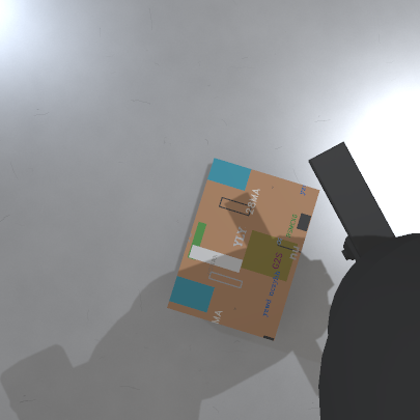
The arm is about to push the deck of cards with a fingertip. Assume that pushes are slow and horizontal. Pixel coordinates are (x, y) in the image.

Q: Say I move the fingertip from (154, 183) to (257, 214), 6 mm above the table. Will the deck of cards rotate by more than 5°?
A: Yes.
